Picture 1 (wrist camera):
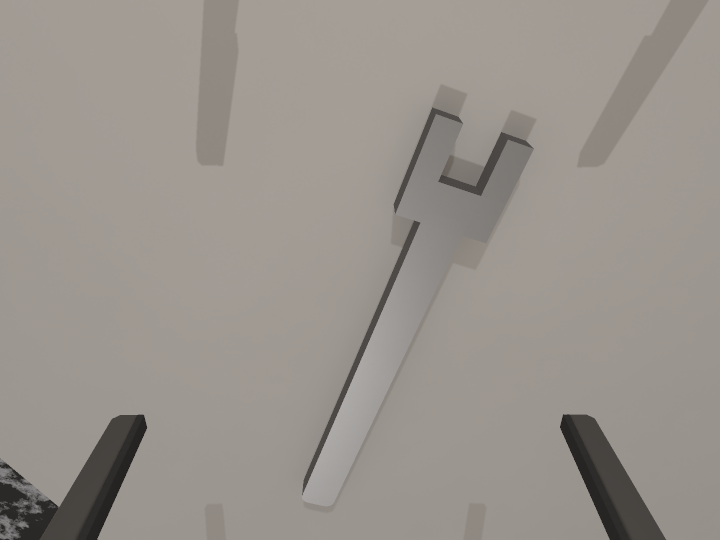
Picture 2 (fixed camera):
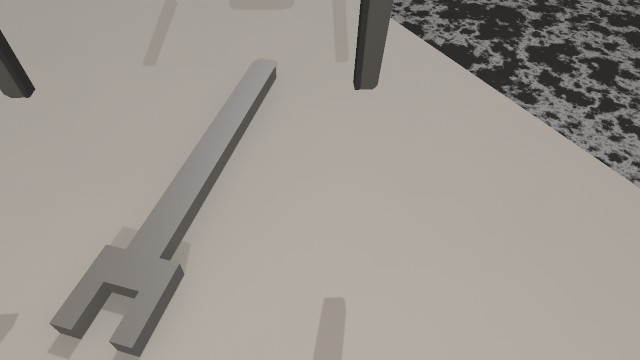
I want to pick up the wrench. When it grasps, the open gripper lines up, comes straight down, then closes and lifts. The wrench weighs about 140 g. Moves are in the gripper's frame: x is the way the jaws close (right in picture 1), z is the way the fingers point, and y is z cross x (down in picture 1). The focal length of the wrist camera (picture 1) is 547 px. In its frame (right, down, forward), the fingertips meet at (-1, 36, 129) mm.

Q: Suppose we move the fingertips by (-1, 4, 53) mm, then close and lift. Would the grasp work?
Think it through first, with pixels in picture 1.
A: Open fingertips: (200, 309) and (502, 309)
Their height above the table: 4 mm
Way in: clear.
The fingers overlap it by 4 mm from their tips.
Width at the pads: 13 mm
Once gripped, the pads press on it about 10° from head-on.
Weight: about 140 g
Center of mass: (391, 331), 9 mm horizontally from the middle of where it's gripped
The pads can hold that.
Answer: Yes
